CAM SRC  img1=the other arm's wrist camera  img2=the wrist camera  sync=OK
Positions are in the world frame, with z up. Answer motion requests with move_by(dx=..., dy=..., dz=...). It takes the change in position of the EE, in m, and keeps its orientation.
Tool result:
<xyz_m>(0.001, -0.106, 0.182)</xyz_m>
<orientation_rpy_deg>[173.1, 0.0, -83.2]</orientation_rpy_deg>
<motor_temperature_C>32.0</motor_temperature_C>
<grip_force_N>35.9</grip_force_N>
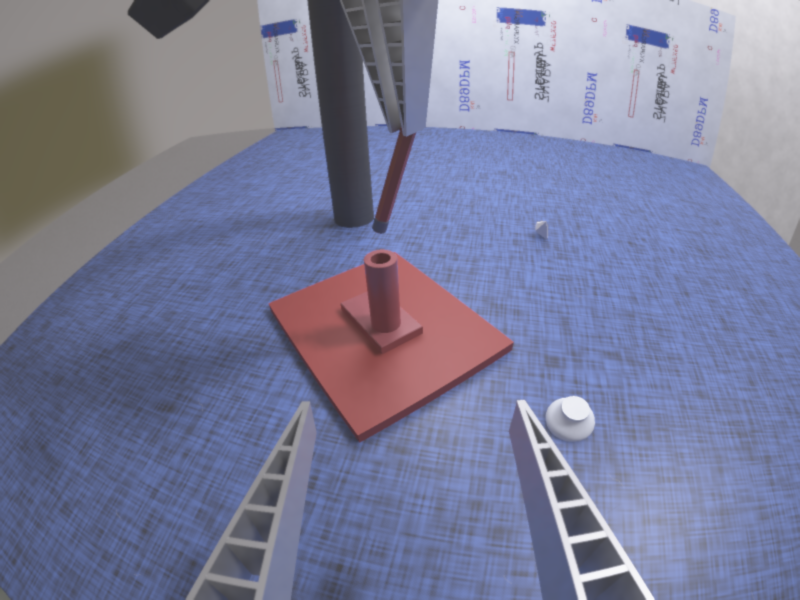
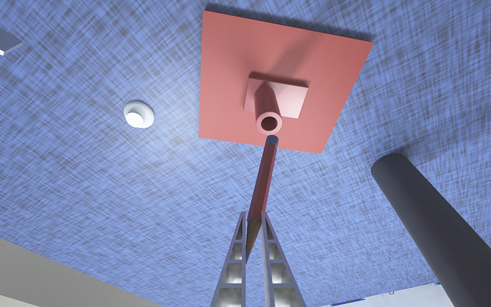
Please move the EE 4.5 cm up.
move_by(dx=0.000, dy=0.000, dz=0.045)

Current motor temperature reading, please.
32.0 C
